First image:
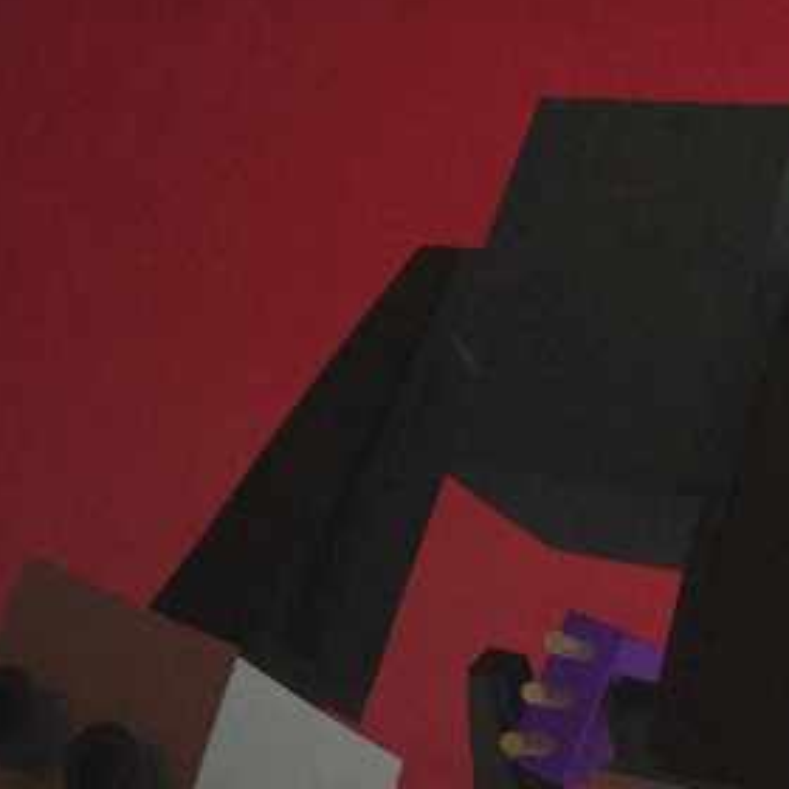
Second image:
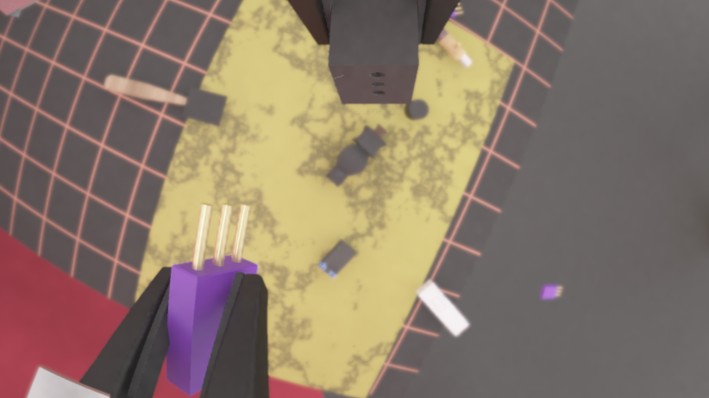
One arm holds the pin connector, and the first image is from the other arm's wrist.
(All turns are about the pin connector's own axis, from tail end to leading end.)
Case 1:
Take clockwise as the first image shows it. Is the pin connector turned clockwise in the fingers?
yes
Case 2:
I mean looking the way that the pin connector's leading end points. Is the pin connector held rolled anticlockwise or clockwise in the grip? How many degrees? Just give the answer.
15.9 degrees anticlockwise
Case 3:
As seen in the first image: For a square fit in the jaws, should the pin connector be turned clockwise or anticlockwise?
anticlockwise
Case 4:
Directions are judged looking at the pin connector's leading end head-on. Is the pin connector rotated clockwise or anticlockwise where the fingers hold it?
clockwise
